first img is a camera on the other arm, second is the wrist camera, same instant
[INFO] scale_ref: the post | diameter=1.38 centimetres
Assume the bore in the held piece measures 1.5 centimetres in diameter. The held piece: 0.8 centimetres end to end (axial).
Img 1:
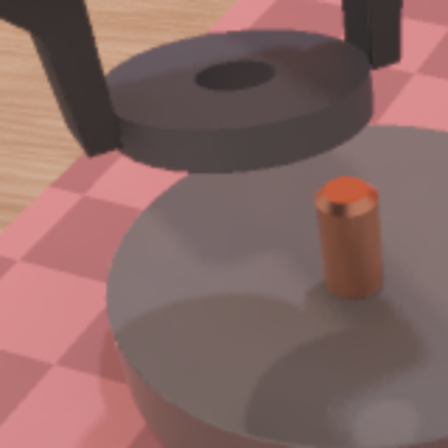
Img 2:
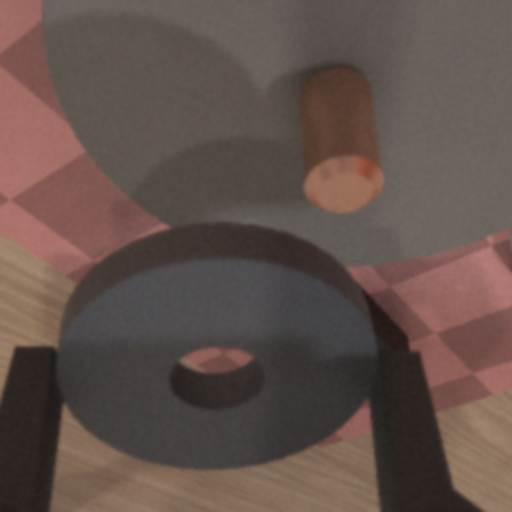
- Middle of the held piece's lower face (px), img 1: (242, 117)
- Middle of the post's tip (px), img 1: (345, 190)
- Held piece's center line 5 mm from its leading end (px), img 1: (238, 91)
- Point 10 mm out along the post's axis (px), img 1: (341, 149)
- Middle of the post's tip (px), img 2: (344, 193)
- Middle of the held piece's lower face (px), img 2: (215, 342)
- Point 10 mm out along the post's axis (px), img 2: (348, 237)
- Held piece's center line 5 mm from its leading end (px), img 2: (216, 365)
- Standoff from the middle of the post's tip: 28 mm
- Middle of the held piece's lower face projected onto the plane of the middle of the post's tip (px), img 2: (216, 214)
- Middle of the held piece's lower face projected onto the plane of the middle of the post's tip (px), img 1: (262, 236)

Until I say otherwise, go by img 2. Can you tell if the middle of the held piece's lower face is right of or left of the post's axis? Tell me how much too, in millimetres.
Left, 23 mm

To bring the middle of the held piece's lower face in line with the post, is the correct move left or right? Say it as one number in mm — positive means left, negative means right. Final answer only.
-23

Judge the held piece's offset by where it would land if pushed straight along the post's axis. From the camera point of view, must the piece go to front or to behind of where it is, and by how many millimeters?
To front, 3 mm

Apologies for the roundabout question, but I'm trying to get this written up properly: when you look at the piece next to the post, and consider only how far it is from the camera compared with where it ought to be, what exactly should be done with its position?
Move it closer to the camera

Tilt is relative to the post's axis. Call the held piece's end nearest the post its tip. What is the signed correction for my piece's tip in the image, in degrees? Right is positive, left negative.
4°

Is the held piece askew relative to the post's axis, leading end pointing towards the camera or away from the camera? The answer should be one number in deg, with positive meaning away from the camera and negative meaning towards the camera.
+9
